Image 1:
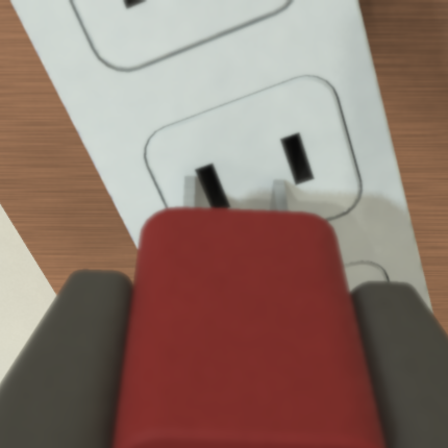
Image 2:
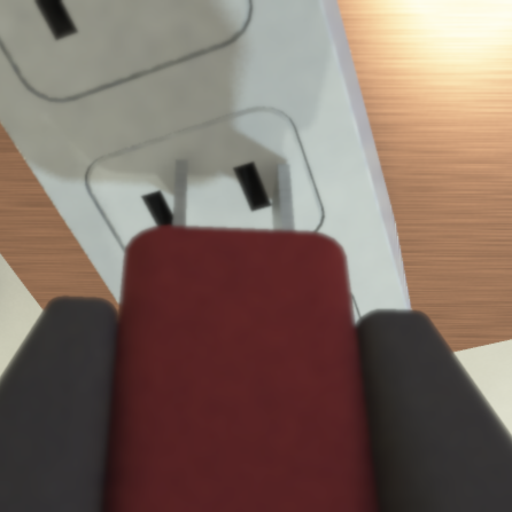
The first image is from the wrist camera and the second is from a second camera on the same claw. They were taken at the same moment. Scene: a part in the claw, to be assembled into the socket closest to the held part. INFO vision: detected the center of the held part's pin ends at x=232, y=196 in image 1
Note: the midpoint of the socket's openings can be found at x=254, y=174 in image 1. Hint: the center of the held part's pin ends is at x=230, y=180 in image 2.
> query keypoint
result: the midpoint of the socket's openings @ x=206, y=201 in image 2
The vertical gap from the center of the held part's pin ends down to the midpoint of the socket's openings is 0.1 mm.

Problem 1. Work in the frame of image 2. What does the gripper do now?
Twist the part 23.7 degrees counterclockwise, as seen from its rear end. Shift the part 3 mm left and 3 mm away from the camera. Then guide it straight in.
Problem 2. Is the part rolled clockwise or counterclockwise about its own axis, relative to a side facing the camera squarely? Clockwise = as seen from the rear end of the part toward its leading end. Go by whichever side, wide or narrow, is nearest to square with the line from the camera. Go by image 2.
Clockwise
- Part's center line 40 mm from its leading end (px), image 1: x=240, y=379
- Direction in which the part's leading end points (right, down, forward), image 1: [0.02, -0.66, 0.75]
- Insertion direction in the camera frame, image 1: [0.02, -0.66, 0.75]
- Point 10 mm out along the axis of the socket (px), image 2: x=205, y=253
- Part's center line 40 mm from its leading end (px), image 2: x=234, y=435
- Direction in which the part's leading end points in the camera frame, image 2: [0.03, -0.80, 0.60]
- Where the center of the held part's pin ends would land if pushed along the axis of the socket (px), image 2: x=230, y=179
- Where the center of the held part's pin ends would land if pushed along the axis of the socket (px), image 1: x=232, y=196
